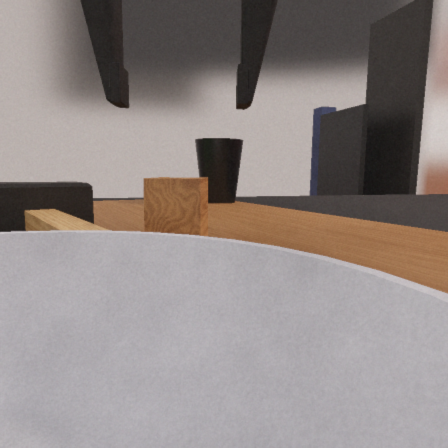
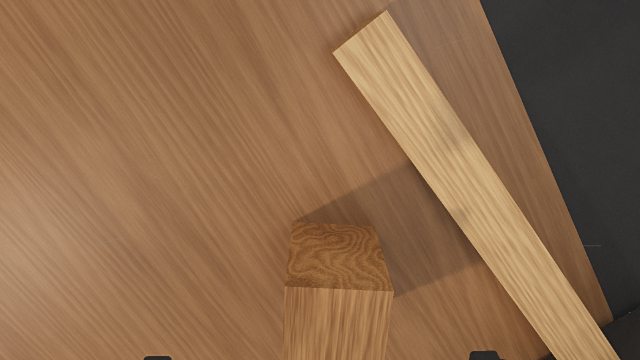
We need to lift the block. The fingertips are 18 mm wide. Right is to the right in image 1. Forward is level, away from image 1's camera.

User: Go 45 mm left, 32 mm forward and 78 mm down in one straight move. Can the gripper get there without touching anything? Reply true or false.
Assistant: false
